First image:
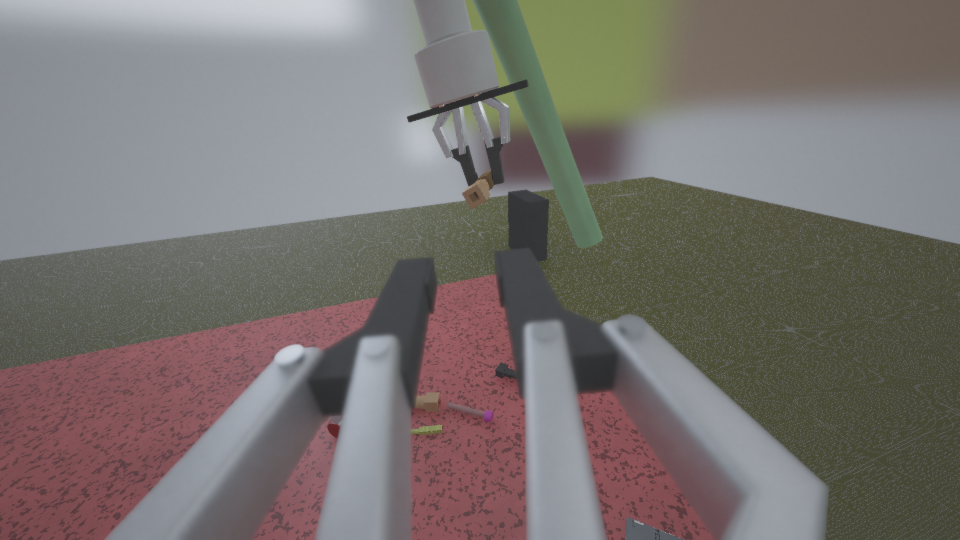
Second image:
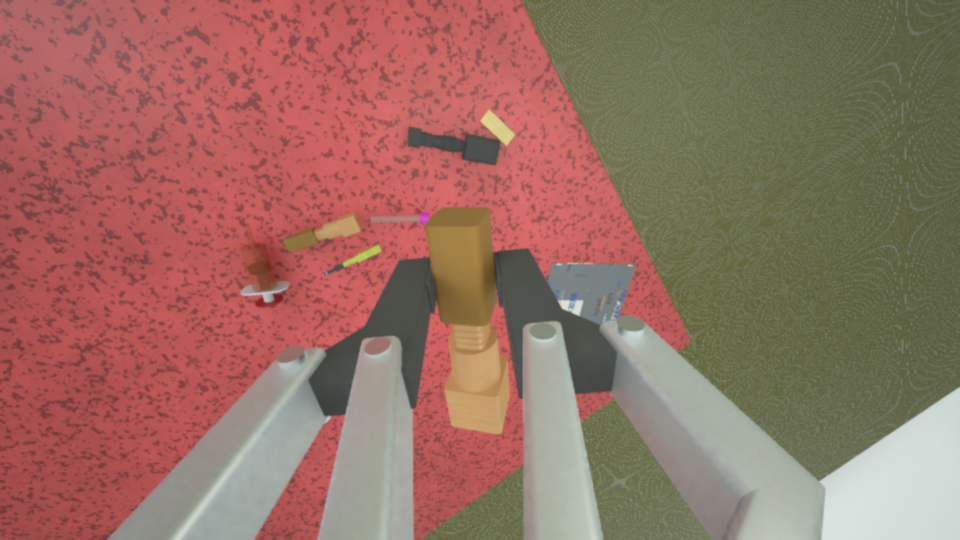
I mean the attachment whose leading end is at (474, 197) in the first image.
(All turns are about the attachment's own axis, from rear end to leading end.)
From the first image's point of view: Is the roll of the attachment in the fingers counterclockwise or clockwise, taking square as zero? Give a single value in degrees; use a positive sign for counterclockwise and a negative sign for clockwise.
16
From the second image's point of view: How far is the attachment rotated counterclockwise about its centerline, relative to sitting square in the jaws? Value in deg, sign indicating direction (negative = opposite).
-16
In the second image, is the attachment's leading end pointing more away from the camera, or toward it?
away
